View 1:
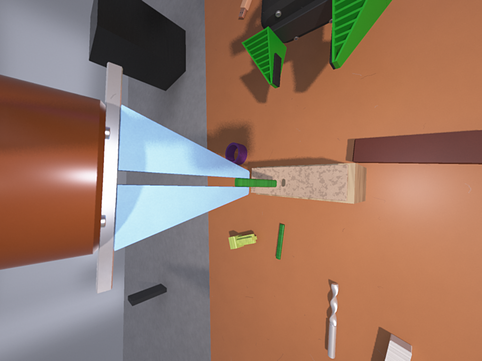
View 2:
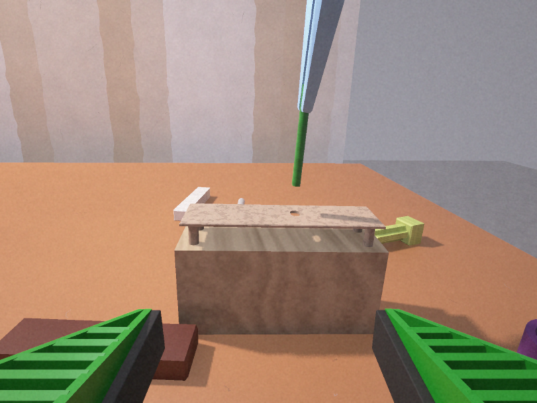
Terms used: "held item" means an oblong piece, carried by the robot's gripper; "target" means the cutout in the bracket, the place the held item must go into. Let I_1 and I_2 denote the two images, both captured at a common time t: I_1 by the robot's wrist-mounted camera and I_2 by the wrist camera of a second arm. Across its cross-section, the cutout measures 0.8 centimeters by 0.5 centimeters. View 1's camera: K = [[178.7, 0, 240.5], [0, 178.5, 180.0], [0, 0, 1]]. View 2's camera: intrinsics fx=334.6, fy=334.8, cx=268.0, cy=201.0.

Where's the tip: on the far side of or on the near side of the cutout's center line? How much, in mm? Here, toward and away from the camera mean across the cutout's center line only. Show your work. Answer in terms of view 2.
View 2: tip at (295, 184), cutout at (295, 213)
View 1: tip at (275, 183), cutout at (283, 182)
Let g be the gap along the axis, d the offset away from view 2's camera, and s the offset to the right in view 2
s ≈ -0.5 mm
In view 2 it looks 14.4 mm out along the axis: 0.94 g + 0.35 d = 14.4
In view 1 it looks 1.2 mm across the axis (down is positive): 0.99 d - 0.13 s = 1.2
Solving: g = 14.9 mm, d = 1.1 mm
Answer: Far side, 1.1 mm

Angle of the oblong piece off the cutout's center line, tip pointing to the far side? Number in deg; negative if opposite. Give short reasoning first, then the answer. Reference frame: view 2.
If it were straight, the oblong piece would be seen about 74° from end-on
It's seen about 75° from end-on
Its tail end leans 75 - 74 = 1° to the far side, so its tip points to the near side
Answer: -1
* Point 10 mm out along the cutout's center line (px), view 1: (277, 182)
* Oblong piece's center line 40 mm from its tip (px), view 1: (244, 182)
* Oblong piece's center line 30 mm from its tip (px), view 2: (302, 124)
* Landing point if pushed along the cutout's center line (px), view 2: (294, 212)
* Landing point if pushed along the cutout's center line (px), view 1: (283, 183)
